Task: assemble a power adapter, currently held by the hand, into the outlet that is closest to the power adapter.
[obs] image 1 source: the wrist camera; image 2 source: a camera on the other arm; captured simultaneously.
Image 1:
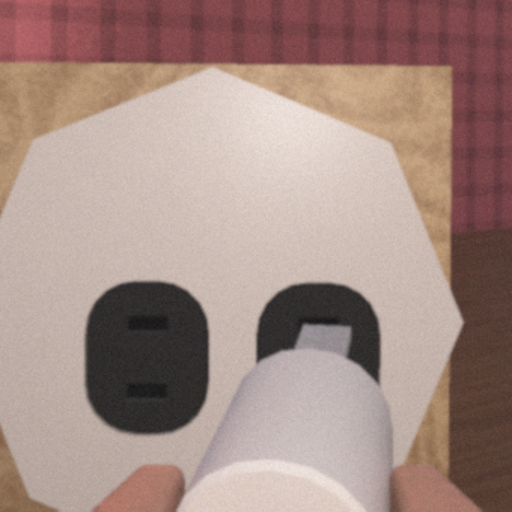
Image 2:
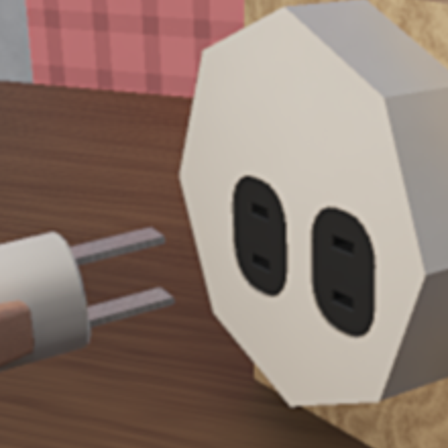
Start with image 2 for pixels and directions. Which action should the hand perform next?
Swing the power adapter's back end 10° to the near side, pivoting on its tip. Move the power adapter 10.2 mm toward the bottom of the picture and 4.1 mm to the far side. Then push it straight in.

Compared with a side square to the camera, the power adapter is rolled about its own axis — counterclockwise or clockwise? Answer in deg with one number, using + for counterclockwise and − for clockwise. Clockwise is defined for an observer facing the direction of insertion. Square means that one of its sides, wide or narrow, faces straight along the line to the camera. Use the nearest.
-22
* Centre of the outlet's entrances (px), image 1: [318, 359]
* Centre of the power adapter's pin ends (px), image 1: [327, 376]
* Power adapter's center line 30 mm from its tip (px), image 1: [296, 499]
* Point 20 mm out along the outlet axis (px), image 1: [322, 397]
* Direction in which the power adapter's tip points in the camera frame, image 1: [0.14, -0.08, 0.99]
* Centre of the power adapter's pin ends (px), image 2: [164, 265]
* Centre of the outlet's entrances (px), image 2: [342, 272]
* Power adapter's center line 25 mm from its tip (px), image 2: [39, 298]
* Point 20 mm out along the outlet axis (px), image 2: [266, 292]
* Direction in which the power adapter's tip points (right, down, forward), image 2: [0.86, -0.27, 0.44]
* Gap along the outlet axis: 43.8 mm
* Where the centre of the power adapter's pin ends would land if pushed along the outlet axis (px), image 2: [341, 224]
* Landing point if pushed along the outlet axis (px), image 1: [317, 300]
